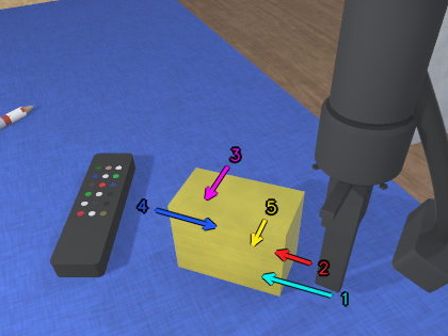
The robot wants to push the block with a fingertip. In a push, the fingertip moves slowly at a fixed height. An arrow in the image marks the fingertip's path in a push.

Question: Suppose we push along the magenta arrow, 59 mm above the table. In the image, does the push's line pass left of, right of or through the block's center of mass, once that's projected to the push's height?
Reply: Left of it

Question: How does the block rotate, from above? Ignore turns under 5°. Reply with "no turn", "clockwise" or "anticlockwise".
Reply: anticlockwise
